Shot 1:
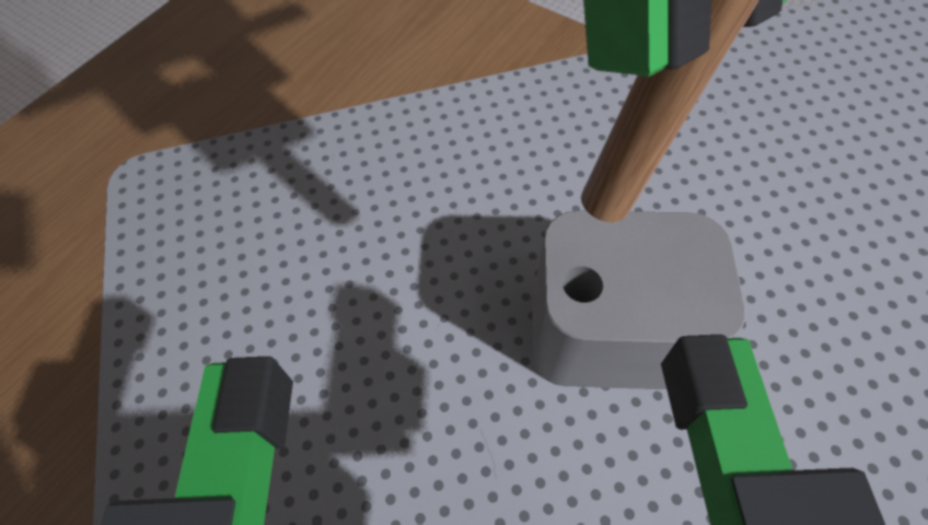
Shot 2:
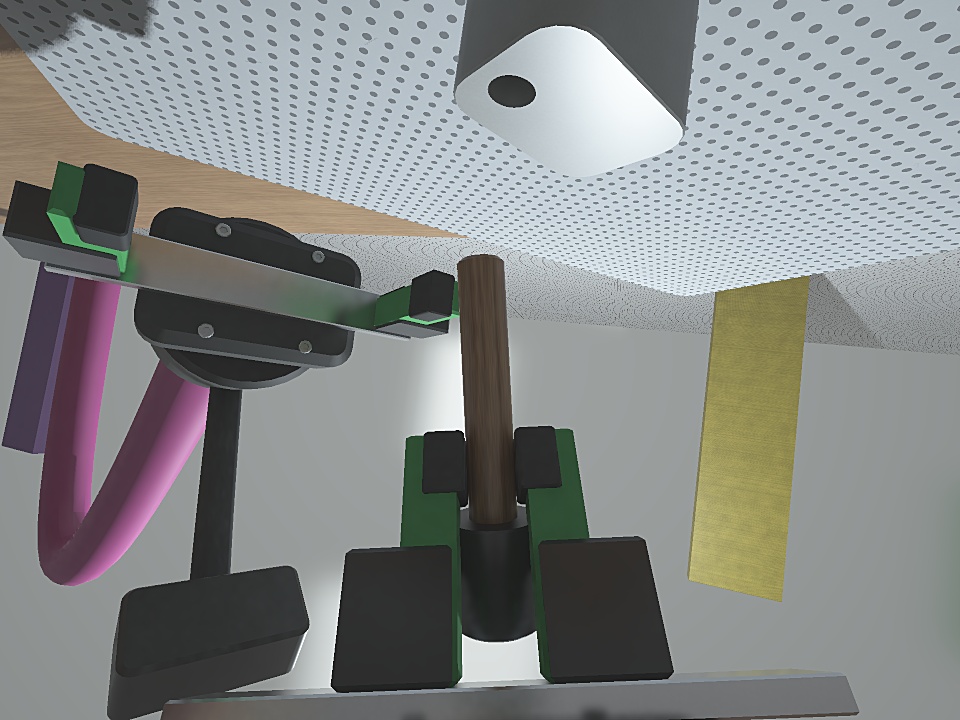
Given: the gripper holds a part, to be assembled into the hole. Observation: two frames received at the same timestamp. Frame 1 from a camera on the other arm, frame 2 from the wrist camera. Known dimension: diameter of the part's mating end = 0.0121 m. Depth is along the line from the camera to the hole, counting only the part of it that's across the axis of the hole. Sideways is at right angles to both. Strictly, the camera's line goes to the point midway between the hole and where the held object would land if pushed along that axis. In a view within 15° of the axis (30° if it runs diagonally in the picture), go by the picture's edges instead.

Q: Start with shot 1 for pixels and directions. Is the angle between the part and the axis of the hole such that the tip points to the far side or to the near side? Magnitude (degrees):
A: near side, 9 degrees
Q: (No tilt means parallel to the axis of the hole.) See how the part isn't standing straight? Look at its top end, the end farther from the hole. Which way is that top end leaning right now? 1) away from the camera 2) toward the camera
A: 1
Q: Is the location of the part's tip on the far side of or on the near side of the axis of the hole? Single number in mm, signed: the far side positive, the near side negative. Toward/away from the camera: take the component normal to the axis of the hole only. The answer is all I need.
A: -1.4
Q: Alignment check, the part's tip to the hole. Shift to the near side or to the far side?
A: far side
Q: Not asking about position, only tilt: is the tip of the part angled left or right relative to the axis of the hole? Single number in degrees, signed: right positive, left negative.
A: -7
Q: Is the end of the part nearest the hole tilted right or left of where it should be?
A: left
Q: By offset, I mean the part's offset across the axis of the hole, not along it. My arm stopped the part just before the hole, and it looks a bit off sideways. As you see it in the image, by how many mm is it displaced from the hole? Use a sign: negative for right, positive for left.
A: +1.7 mm
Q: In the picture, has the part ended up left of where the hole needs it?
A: Yes
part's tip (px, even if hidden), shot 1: [603, 204]
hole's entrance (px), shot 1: [582, 284]
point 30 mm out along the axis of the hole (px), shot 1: [600, 236]
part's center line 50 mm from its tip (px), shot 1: [706, 15]
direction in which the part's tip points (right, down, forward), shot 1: [-0.13, 0.54, 0.83]
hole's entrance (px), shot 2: [511, 92]
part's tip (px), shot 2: [480, 259]
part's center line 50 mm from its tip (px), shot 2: [490, 456]
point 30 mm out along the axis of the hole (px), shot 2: [496, 201]
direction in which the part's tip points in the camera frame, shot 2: [-0.05, -1.00, 0.05]
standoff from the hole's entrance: 46.1 mm
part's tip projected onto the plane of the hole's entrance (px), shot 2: [504, 89]
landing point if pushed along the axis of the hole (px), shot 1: [576, 286]
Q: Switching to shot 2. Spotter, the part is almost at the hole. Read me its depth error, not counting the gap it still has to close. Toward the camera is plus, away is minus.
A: +0.7 mm
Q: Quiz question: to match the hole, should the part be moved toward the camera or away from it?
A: Away from it
